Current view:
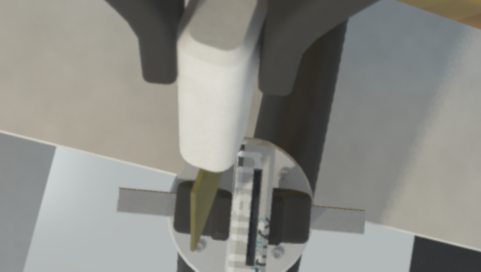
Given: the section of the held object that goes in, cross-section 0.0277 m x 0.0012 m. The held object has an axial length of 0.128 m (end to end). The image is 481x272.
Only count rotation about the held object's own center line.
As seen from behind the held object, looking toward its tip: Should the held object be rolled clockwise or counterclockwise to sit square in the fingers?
Counterclockwise

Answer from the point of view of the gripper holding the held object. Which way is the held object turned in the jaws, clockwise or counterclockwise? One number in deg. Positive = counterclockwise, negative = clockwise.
-14

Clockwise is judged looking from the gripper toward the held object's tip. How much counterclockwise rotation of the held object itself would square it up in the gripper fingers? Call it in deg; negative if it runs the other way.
+14
